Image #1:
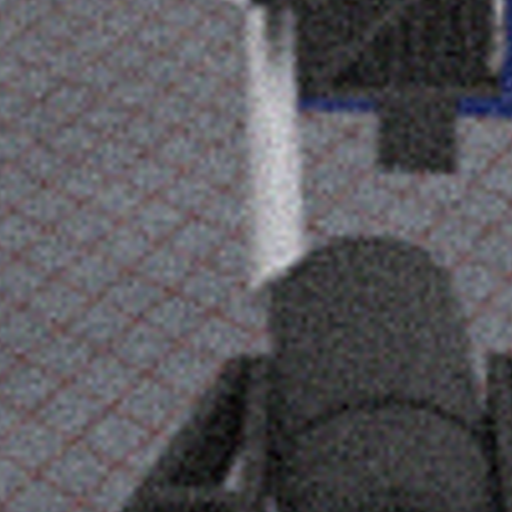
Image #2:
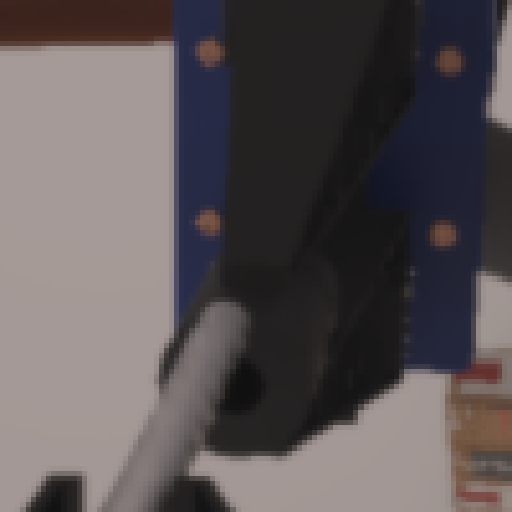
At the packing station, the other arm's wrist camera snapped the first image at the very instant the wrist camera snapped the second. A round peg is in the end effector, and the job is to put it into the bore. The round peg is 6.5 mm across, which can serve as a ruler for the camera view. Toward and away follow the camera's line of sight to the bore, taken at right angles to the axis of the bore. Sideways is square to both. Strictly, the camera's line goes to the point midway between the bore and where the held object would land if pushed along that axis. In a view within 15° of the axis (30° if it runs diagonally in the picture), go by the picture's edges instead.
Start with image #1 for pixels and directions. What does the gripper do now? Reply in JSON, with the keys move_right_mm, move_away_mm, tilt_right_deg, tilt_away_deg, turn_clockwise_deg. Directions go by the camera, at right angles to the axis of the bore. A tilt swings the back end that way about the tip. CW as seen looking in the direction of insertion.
{"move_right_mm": 8.9, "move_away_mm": 1.5, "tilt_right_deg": 0, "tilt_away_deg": 0, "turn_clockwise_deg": 0}
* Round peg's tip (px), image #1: (278, 297)
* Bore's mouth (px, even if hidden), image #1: (365, 313)
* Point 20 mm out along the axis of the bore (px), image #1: (354, 206)
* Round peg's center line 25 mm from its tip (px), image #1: (273, 167)
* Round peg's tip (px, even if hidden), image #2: (225, 324)
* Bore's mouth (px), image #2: (234, 385)
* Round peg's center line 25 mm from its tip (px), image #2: (191, 395)
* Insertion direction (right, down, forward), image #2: [0.22, -0.18, 0.96]
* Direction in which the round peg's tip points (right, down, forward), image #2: [0.22, -0.18, 0.96]
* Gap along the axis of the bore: 1.8 mm
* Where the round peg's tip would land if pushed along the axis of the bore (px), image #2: (227, 319)
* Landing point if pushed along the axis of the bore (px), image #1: (278, 308)
